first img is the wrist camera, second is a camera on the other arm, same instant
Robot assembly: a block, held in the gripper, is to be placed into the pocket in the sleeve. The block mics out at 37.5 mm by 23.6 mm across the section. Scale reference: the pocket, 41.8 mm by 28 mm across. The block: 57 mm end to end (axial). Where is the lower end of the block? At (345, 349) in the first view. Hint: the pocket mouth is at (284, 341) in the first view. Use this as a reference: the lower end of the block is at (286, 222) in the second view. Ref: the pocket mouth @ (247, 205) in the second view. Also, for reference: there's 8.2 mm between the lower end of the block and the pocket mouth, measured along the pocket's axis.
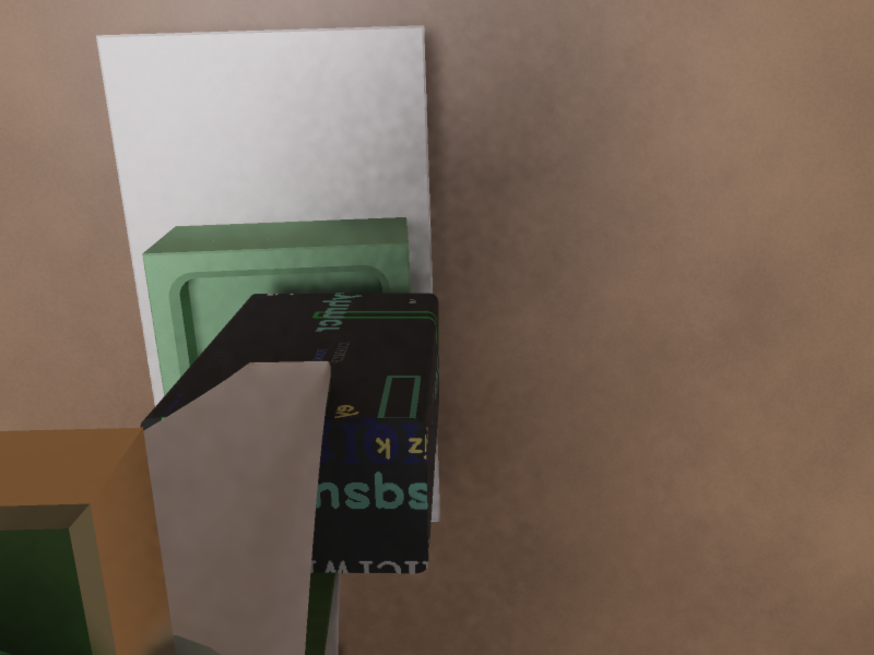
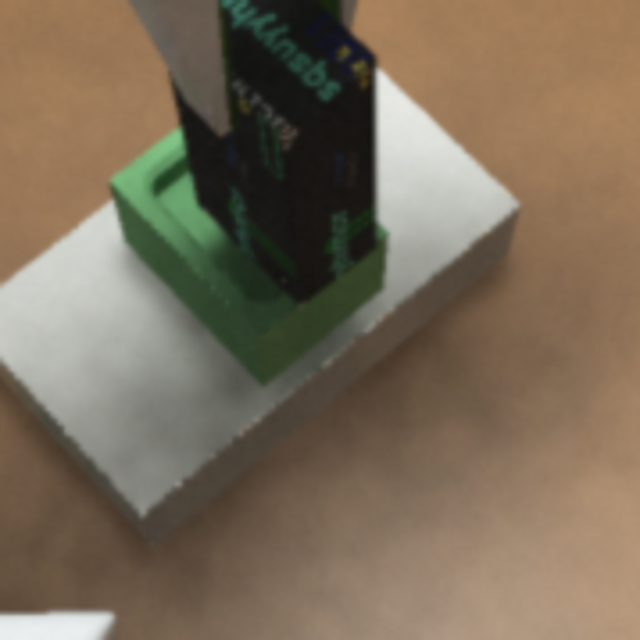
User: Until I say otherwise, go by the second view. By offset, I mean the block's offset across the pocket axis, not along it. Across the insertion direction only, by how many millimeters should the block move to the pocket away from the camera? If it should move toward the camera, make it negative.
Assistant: +10.2 mm

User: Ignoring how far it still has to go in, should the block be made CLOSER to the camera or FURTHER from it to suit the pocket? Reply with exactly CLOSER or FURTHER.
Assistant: FURTHER

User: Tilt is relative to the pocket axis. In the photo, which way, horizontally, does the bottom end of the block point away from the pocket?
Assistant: Right

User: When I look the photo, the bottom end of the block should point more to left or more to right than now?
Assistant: left

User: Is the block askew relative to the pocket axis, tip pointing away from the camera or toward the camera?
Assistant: Toward

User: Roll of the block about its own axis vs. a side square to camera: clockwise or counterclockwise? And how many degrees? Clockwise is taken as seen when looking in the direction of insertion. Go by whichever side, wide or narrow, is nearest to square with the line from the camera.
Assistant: Counterclockwise, 34°

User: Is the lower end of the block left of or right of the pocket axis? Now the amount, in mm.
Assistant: Right, 8.5 mm

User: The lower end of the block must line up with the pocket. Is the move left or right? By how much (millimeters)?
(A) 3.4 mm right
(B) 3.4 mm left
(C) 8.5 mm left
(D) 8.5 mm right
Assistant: C

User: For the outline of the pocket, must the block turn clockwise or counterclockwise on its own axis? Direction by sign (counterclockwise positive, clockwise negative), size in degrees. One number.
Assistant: +1

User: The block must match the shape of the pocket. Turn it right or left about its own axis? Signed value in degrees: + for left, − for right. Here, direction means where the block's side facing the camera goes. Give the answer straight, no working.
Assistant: -1
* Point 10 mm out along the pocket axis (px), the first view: (278, 358)
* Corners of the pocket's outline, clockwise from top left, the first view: (175, 281), (381, 272), (387, 397), (193, 406)
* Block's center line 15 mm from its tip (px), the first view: (334, 378)
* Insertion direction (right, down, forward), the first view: [-0.05, -0.33, 0.94]
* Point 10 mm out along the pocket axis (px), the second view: (245, 180)
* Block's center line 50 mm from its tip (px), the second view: (267, 61)
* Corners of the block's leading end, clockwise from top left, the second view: (193, 200), (273, 141), (381, 245), (299, 308)
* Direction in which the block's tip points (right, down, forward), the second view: [0.06, 0.31, 0.95]
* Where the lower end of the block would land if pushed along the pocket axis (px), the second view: (287, 242)
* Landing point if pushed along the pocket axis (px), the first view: (347, 335)
